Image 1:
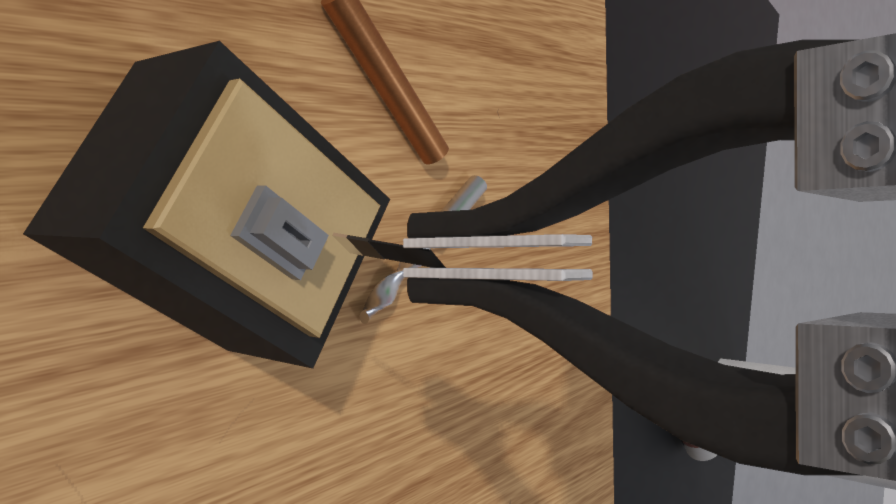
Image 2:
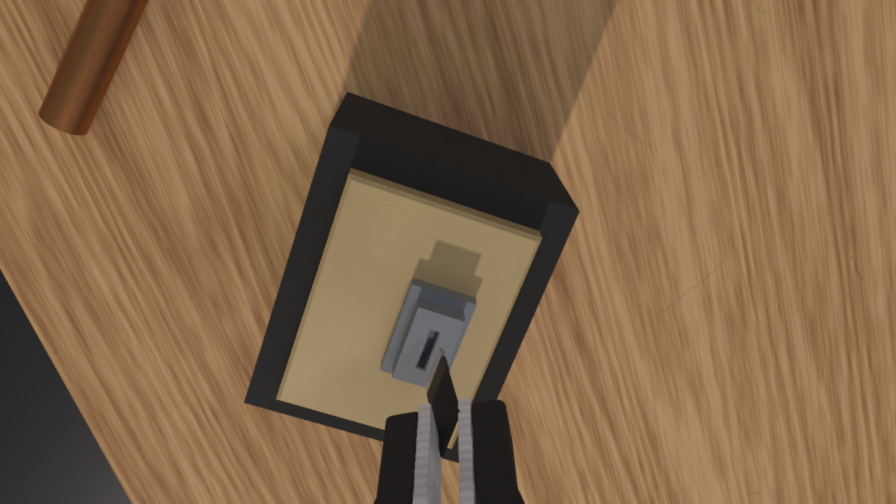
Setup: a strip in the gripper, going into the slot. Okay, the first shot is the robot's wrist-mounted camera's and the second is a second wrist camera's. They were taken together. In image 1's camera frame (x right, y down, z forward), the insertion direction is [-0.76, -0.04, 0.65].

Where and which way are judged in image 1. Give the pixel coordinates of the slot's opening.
[297, 234]

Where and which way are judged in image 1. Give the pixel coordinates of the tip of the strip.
[342, 243]

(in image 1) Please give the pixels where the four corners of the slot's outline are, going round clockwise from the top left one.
[286, 221], [311, 240], [308, 246], [283, 227]

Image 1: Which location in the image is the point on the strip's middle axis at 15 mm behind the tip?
[395, 252]

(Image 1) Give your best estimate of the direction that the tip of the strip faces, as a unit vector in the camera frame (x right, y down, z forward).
[-0.82, -0.14, 0.55]

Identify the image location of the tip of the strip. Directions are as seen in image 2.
[434, 366]

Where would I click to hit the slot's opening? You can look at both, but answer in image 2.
[427, 350]

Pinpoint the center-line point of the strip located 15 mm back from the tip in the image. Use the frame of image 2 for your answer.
[442, 402]

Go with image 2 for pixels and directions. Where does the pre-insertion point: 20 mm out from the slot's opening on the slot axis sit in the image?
[428, 407]

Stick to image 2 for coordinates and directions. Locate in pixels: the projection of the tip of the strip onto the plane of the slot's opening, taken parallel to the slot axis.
[433, 335]

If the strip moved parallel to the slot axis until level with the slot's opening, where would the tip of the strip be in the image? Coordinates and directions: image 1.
[307, 241]

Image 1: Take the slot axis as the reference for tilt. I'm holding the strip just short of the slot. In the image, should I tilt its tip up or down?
Down

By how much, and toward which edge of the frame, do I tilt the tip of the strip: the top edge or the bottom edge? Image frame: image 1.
6° toward the bottom edge

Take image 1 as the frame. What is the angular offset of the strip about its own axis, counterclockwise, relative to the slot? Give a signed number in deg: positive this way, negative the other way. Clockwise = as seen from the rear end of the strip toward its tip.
-1

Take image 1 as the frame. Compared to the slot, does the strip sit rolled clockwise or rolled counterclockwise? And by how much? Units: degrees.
1 deg clockwise

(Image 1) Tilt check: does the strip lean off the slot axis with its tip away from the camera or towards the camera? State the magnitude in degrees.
7 deg towards

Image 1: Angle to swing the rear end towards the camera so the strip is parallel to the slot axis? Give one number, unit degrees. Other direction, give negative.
7

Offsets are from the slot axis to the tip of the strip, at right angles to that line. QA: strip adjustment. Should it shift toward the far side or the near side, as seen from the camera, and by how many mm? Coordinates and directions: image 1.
Near side, 3 mm

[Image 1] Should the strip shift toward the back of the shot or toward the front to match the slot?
Toward the front

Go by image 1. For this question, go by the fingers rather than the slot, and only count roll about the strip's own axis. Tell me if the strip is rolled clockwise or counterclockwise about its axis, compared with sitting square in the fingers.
Clockwise

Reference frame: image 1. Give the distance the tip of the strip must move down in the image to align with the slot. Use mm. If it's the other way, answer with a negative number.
-2

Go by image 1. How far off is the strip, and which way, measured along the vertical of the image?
2 mm toward the bottom

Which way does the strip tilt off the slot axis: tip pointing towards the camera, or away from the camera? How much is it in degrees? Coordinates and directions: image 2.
8 deg away

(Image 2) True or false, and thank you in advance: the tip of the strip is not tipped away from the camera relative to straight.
False
